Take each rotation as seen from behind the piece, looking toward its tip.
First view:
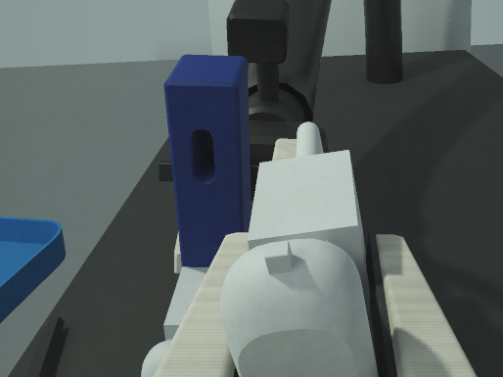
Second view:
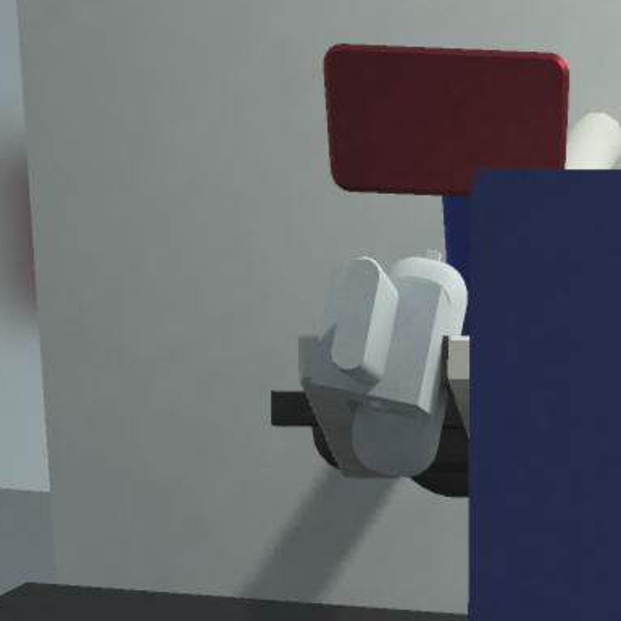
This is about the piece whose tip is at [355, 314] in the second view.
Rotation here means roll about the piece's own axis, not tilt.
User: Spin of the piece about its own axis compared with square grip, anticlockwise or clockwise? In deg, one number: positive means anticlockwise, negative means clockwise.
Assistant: 11
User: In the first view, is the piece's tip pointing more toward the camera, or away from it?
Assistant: away
